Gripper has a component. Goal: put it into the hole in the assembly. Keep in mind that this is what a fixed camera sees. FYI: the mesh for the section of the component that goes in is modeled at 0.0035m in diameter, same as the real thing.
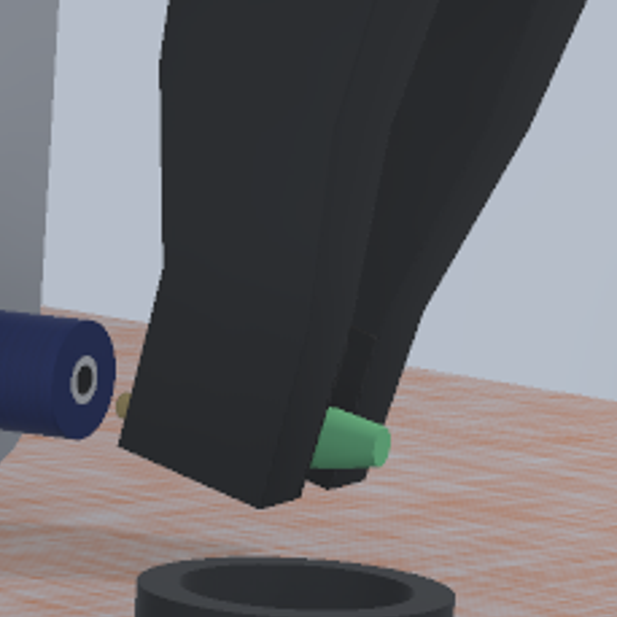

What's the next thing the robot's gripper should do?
Shift the component 2.6 mm toward the top of the picture. Then push it straight in.
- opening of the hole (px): [84, 379]
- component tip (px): [120, 405]
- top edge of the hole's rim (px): [86, 364]
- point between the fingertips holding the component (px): [244, 463]
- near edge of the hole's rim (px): [76, 378]
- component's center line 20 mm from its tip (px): [258, 427]
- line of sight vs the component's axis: 61°
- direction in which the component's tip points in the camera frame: [-0.92, -0.11, 0.36]
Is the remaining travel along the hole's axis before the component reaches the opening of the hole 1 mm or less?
no
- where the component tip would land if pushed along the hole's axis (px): [82, 400]
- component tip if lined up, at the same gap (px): [121, 384]
